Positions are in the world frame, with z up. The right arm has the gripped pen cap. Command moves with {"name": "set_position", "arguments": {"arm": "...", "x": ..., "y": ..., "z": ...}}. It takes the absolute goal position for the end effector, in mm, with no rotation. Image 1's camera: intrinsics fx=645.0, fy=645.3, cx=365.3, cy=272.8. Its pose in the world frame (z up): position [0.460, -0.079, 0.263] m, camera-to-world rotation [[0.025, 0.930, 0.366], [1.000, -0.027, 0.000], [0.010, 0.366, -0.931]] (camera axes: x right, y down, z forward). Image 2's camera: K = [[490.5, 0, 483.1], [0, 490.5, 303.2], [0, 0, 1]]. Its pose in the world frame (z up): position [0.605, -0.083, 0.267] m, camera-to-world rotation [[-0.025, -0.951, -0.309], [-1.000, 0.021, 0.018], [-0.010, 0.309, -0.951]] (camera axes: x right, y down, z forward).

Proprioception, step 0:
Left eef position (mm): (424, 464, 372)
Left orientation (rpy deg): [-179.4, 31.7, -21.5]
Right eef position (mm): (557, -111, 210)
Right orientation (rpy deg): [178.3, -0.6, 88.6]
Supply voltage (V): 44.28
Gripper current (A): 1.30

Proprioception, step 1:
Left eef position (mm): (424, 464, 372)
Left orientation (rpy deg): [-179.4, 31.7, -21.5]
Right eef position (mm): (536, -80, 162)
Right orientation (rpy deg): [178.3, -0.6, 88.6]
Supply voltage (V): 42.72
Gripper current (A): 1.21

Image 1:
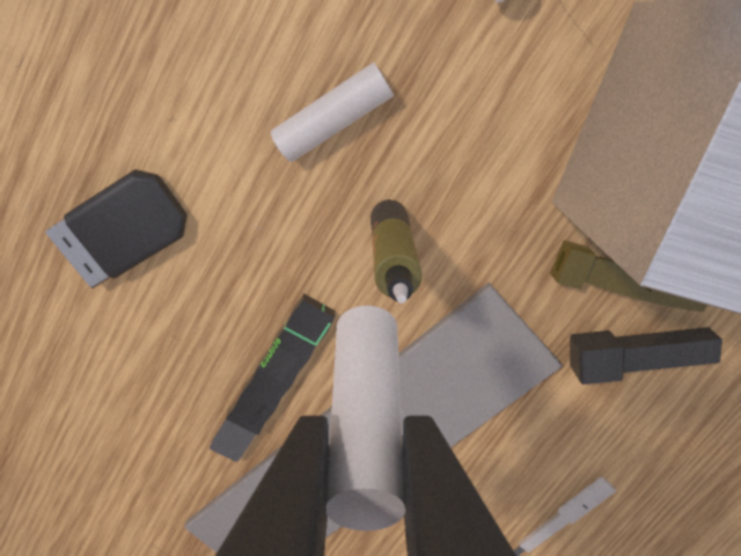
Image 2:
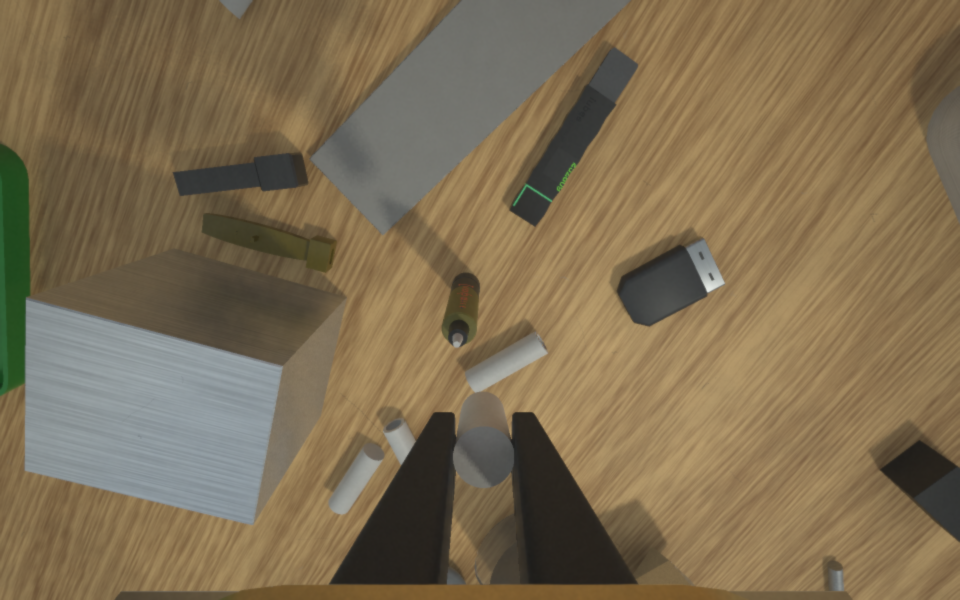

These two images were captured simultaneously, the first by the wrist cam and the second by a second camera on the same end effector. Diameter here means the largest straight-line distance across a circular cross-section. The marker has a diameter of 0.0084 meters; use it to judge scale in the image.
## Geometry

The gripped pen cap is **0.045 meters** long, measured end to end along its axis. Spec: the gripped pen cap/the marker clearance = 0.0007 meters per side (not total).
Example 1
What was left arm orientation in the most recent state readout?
[-179.4, 31.7, -21.5]
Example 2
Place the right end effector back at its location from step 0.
{"name": "set_position", "arguments": {"arm": "right", "x": 557, "y": -111, "z": 210}}
